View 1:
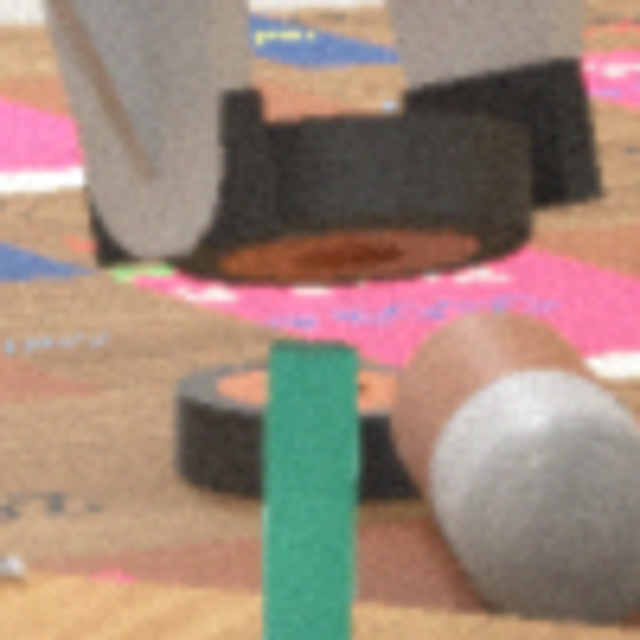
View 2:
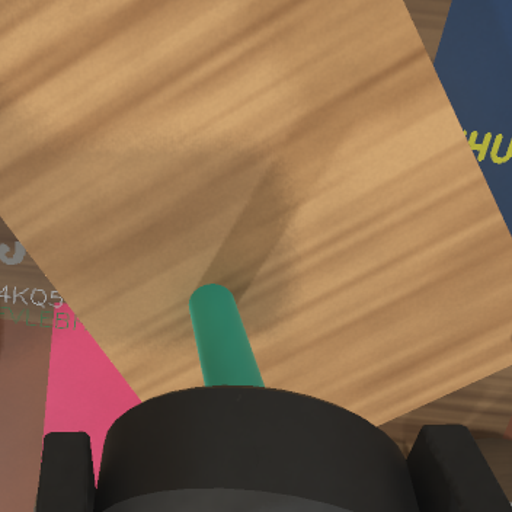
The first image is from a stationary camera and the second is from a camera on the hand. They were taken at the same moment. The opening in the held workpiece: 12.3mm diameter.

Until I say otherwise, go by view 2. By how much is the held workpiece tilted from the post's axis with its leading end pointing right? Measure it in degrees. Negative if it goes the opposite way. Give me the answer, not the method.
13

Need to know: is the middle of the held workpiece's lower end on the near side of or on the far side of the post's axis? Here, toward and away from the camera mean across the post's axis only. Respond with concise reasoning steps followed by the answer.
View 2: leading end at x=247, y=463, post at x=245, y=425
View 1: leading end at x=350, y=257, post at x=314, y=346
Let g be the gap along the axis, d the offset away from view 2's camera, and s the offset to the right in view 2
s ≈ -1.1 mm
In view 2 it looks 4.5 mm out along the axis: 0.71 g + 0.71 d + 0.01 s = 4.5
In view 1 it looks 9.6 mm out along the axis: 0.98 g + 0.11 d - 0.15 s = 9.6
Solving: g = 10.0 mm, d = -3.7 mm
Final answer: Near side

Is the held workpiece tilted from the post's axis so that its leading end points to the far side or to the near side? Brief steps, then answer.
If it were straight, the held workpiece would be seen about 48° from end-on
It's seen about 65° from end-on
Its back end leans 65 - 48 = 17° to the far side, so its leading end points to the near side
Final answer: Near side
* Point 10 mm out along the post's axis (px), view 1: x=316, y=254
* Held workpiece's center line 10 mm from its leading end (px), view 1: x=343, y=165
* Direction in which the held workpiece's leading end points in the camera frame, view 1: [0.09, 0.98, -0.15]
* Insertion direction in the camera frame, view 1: [-0.04, 0.98, 0.18]
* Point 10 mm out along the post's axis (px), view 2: x=260, y=481
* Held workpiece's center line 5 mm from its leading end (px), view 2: x=248, y=503
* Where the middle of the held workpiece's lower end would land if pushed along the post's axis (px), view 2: x=233, y=408
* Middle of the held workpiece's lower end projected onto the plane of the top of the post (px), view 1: x=348, y=349
